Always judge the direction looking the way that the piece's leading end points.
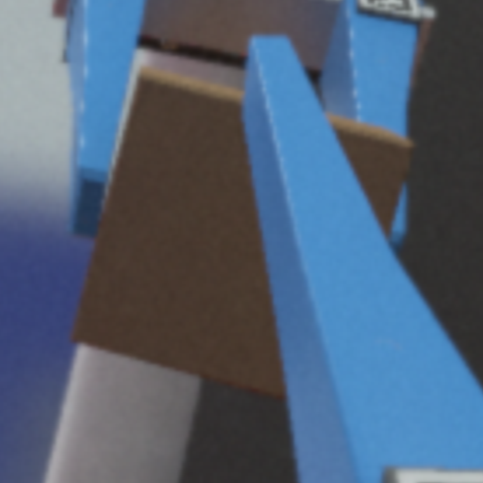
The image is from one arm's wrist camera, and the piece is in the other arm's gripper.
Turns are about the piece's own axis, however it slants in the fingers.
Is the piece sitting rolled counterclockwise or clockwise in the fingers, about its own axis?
counterclockwise
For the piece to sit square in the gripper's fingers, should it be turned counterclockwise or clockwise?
clockwise
